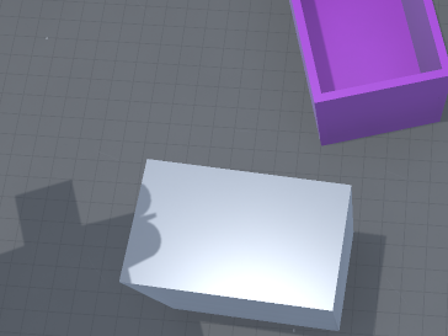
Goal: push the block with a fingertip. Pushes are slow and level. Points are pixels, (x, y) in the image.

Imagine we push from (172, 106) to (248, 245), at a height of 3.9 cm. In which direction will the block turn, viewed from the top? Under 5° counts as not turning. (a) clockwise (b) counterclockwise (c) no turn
b
